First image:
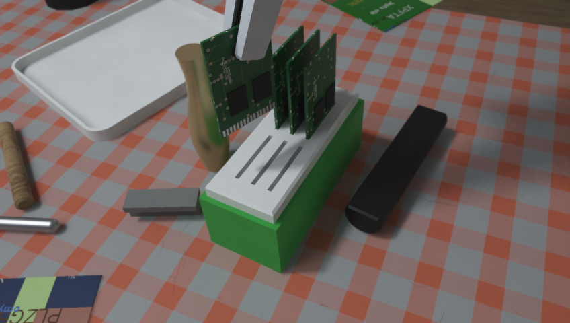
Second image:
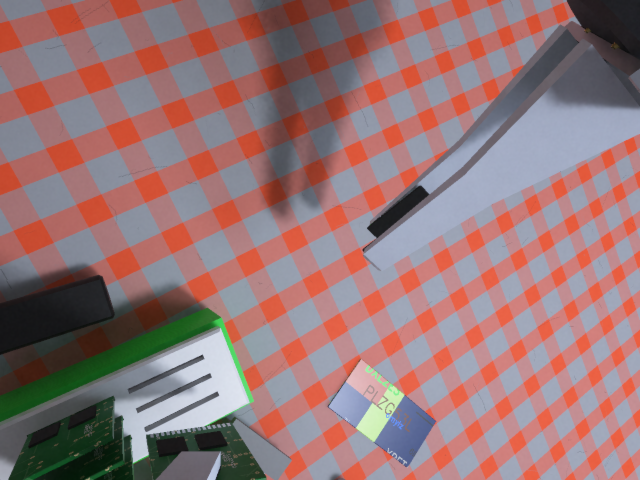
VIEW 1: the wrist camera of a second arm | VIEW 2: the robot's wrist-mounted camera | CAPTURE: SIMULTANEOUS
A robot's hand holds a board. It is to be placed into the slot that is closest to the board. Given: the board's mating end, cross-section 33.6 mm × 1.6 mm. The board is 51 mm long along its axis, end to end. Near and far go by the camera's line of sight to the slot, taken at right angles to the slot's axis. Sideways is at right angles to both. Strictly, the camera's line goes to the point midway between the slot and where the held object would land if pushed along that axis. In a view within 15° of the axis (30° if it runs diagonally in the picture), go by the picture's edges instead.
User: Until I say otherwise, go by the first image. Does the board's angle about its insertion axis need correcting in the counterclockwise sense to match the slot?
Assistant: Yes.

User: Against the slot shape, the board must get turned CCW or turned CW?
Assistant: CCW
